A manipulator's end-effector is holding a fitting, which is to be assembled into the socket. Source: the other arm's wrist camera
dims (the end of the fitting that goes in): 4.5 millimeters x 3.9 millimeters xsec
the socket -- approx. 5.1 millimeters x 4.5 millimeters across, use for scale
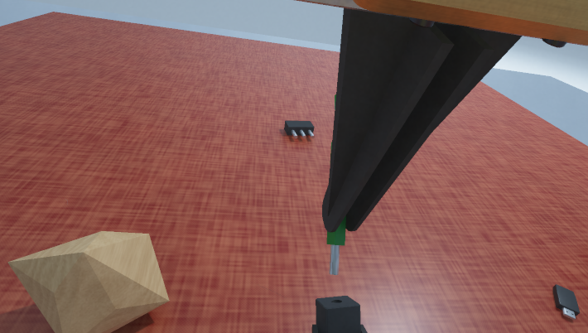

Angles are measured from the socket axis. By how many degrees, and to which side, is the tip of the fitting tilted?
4° to the left
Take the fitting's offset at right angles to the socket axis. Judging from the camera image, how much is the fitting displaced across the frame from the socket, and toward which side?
1 mm toward the left
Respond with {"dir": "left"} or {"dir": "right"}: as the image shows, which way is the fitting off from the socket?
{"dir": "left"}
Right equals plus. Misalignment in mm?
-1 mm
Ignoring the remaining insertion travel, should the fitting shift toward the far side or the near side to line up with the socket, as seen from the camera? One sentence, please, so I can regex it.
It should shift toward the near side.
